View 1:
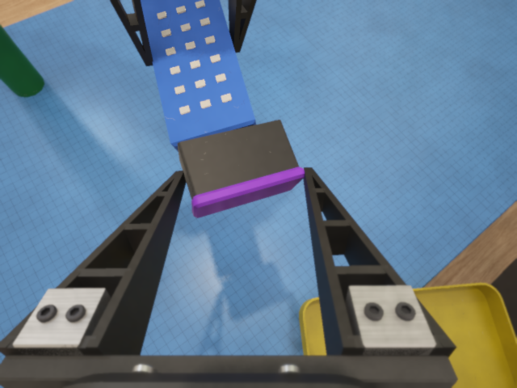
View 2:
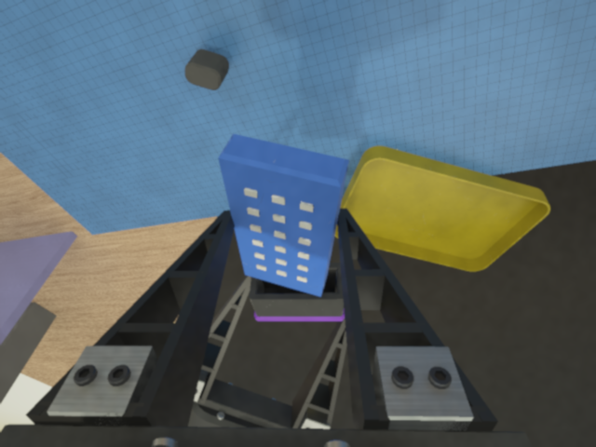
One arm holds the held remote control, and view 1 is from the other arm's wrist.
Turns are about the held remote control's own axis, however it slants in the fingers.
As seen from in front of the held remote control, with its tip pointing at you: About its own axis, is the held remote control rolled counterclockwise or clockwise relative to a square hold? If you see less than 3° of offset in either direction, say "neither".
counterclockwise
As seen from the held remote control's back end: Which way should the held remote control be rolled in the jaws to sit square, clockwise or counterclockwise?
counterclockwise
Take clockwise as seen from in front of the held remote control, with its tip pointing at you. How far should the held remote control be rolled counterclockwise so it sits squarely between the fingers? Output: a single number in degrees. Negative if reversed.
-16
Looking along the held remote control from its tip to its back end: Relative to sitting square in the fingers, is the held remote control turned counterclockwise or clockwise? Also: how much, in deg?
counterclockwise, 16°
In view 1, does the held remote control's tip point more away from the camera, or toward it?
toward
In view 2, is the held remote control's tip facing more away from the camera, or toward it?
away
